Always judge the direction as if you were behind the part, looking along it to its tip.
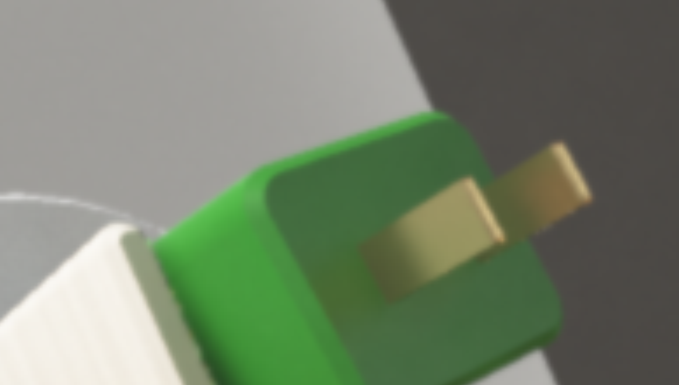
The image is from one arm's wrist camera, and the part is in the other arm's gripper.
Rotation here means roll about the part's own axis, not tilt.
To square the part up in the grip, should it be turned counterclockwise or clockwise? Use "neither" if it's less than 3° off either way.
Counterclockwise
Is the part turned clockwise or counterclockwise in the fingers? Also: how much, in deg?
9.1° clockwise
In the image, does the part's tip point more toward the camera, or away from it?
Toward
